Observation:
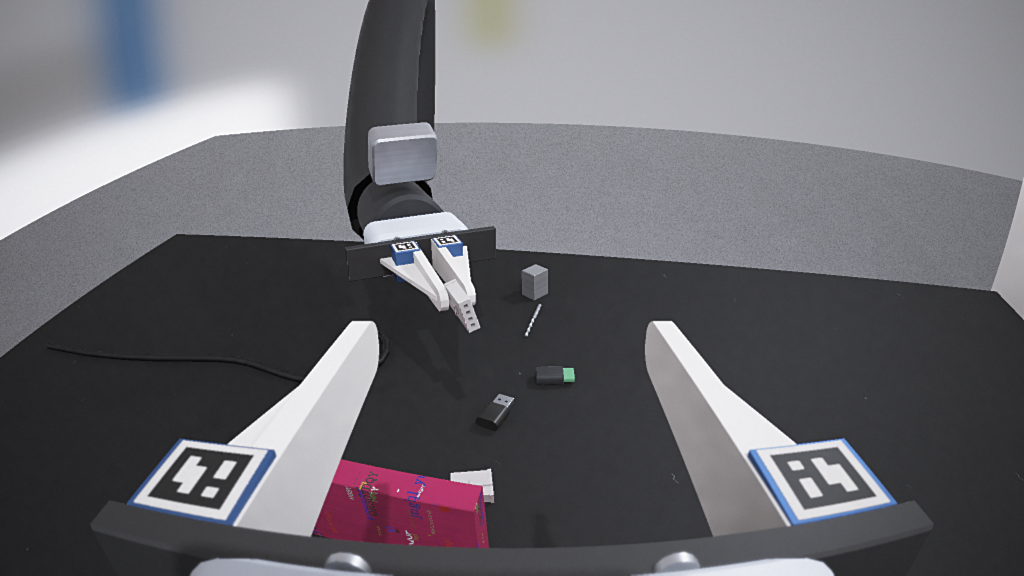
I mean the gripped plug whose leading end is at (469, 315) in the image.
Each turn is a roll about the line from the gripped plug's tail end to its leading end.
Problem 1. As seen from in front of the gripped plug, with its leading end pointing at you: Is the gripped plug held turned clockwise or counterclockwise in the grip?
Counterclockwise

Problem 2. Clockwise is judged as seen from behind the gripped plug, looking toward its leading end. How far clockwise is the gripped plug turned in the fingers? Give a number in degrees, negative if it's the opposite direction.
+17
